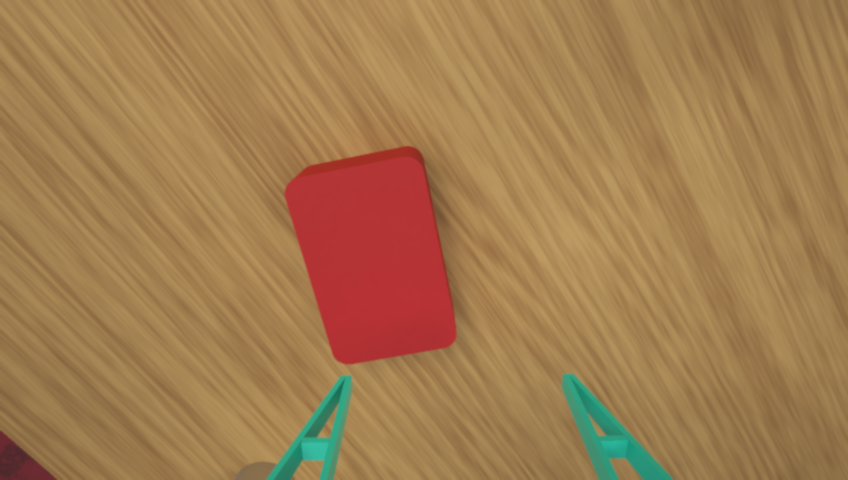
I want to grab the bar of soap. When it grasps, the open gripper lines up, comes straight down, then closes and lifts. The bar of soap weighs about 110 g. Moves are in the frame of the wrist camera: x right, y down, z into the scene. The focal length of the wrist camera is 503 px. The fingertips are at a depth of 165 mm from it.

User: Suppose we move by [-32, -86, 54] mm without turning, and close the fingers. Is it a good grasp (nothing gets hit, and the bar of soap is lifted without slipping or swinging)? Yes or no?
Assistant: No
